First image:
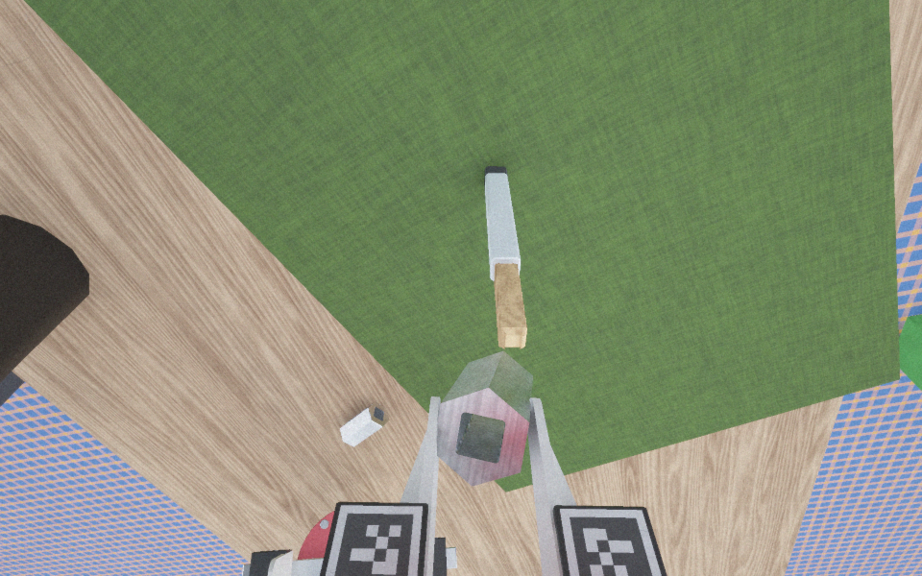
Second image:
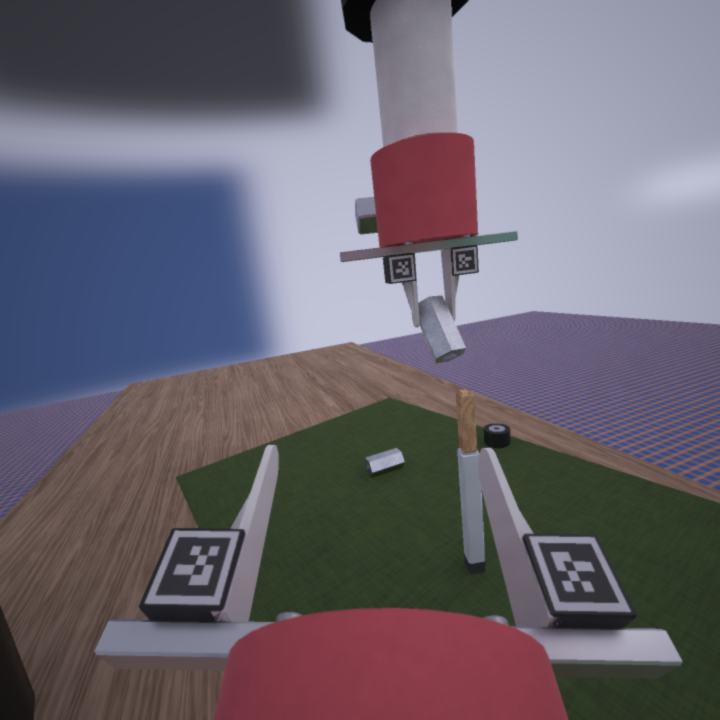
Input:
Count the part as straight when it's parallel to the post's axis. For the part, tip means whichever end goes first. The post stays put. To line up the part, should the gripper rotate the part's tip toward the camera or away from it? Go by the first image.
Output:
Rotate the tip 34° toward the camera.
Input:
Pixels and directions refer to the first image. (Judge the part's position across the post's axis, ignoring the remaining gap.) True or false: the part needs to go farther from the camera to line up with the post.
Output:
True
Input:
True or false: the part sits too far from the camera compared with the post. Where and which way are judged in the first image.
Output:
False
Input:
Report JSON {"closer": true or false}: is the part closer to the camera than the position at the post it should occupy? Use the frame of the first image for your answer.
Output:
{"closer": true}
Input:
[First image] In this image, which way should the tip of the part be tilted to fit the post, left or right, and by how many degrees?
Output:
Left, 6 degrees
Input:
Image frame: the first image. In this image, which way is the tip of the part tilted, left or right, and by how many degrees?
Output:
Right, 6 degrees
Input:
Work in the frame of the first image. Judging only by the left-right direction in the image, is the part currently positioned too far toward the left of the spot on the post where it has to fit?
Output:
Yes
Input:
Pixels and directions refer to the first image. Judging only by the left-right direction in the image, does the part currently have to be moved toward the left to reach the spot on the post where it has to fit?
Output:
No
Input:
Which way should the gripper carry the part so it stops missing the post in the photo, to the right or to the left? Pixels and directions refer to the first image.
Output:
It should carry it to the right.
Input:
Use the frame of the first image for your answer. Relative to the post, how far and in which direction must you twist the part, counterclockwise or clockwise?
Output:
Twist it 6° counterclockwise.
